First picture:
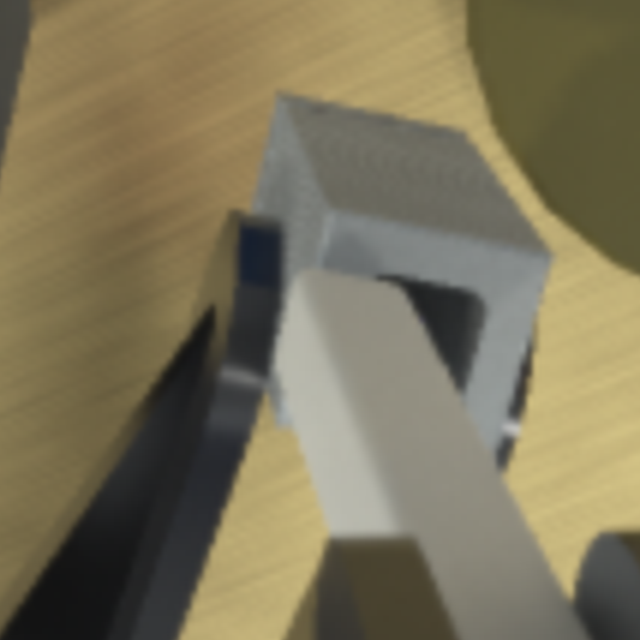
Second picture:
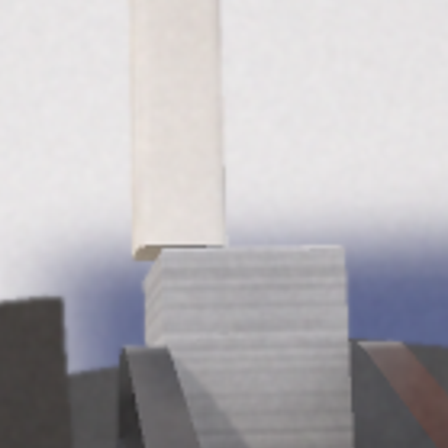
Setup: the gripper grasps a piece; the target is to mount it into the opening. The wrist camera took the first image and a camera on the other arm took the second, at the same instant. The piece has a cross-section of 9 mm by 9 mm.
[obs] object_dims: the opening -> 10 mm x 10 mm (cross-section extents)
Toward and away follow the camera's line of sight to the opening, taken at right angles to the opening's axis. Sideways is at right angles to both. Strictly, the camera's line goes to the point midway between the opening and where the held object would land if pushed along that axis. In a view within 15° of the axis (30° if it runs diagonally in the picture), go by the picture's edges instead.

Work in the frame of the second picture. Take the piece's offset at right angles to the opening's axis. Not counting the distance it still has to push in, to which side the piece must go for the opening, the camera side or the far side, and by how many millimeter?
To the far side, 1 mm.
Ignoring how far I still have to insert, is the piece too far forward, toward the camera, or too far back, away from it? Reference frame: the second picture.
It's too far forward.
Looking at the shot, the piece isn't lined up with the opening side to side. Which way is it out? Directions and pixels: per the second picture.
Left
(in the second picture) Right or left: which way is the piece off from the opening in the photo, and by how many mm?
Left, 6 mm
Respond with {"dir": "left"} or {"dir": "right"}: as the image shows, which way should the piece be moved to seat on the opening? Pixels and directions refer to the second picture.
{"dir": "right"}
